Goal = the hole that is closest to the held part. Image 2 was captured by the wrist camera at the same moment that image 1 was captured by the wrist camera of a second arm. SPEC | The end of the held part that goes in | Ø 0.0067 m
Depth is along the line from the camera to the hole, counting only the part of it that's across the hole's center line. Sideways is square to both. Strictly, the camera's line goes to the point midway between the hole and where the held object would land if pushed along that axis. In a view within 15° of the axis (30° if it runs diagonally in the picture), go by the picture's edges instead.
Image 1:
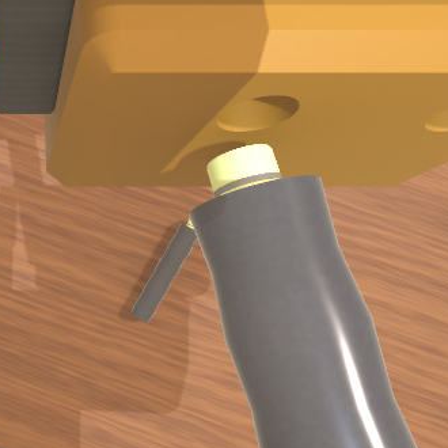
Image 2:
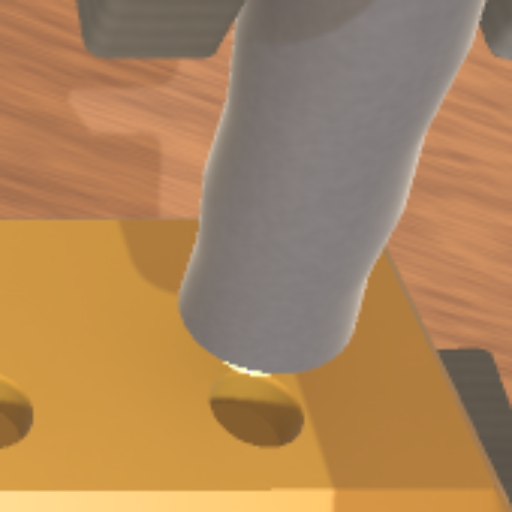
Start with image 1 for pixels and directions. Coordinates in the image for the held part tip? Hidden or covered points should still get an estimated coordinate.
(237, 157)
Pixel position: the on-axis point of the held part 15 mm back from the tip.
(281, 290)
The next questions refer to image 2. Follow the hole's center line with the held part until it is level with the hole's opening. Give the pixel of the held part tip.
(242, 362)
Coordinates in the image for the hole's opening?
(256, 407)
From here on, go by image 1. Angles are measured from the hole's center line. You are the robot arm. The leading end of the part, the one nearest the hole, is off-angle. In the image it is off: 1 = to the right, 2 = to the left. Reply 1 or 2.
2
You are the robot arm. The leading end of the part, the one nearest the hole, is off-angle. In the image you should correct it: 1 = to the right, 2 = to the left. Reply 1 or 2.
1
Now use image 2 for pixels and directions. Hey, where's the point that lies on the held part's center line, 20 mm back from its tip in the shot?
(305, 172)
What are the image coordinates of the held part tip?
(253, 343)
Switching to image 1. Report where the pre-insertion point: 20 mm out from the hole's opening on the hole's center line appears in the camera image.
(288, 310)
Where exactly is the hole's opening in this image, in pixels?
(257, 114)
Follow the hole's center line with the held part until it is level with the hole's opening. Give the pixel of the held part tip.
(234, 134)
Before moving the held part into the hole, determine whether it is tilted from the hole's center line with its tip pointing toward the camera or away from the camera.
Toward
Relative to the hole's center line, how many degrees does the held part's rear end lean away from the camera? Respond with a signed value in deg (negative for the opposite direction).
5
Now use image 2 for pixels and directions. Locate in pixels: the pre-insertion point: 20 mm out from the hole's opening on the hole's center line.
(361, 247)
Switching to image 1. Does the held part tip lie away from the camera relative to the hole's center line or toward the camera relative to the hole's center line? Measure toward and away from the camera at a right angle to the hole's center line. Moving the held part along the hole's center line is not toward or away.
Away
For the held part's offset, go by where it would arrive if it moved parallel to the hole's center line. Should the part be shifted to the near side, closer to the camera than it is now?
Yes
